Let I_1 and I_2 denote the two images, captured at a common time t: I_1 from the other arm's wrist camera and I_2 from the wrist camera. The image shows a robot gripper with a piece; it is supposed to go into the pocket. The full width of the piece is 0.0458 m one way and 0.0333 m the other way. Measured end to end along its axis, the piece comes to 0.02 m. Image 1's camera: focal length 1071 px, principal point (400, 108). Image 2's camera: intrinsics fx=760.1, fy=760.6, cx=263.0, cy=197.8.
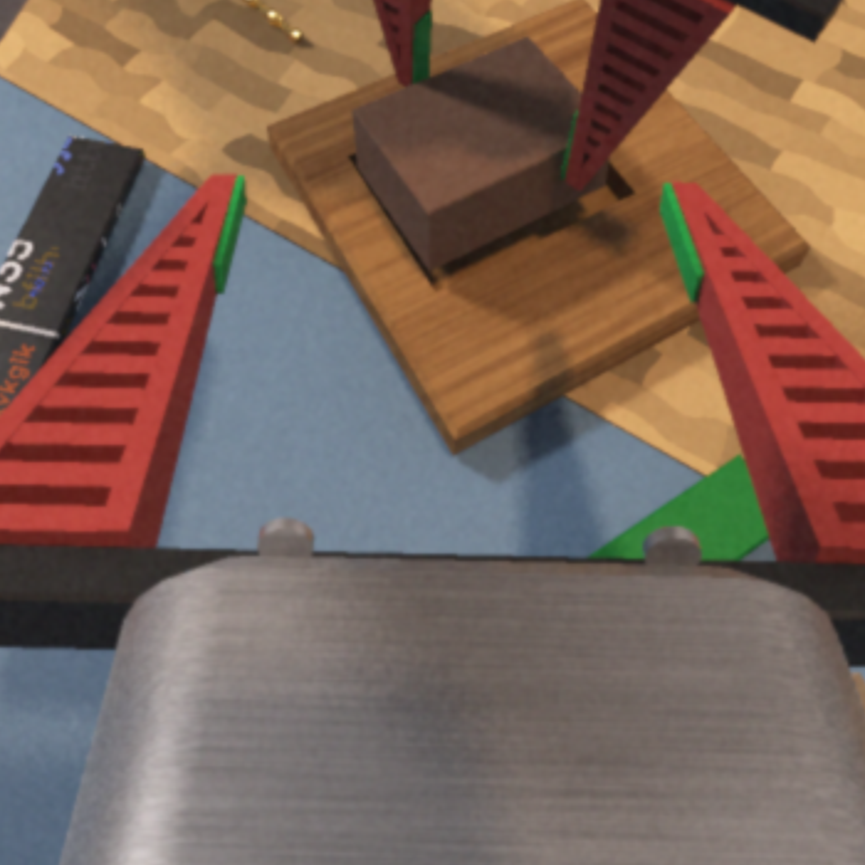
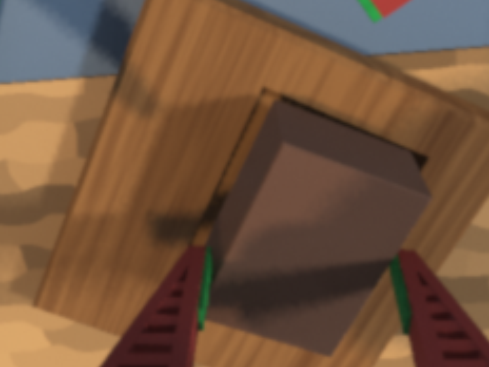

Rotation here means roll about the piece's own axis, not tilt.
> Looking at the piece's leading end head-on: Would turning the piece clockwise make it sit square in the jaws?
yes
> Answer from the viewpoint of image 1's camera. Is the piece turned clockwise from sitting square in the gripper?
yes
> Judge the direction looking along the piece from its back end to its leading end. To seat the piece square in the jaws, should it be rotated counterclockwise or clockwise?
counterclockwise
